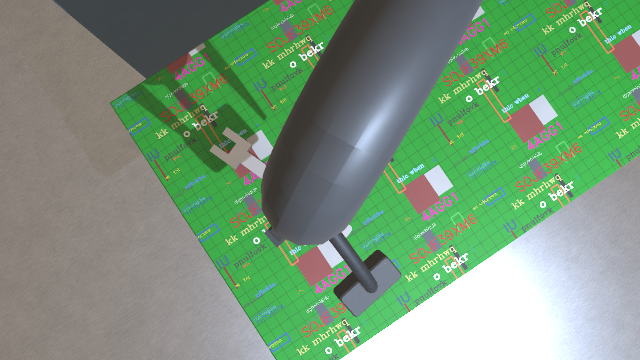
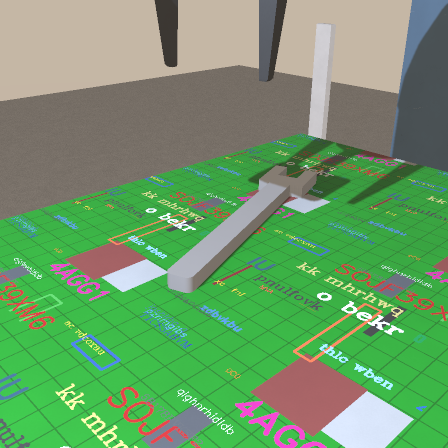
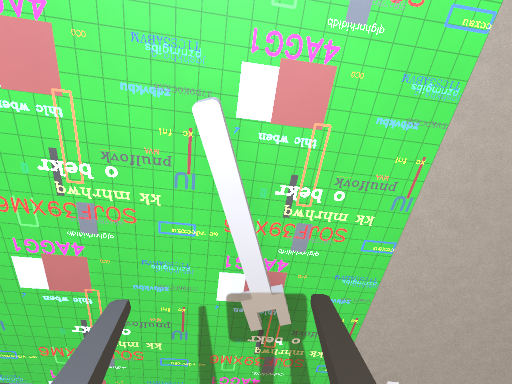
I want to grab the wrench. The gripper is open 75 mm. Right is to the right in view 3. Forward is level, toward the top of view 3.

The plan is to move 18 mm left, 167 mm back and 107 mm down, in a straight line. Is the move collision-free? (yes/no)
yes

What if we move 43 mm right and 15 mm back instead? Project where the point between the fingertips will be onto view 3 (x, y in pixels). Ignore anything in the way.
(320, 321)

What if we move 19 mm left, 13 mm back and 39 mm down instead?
(193, 263)
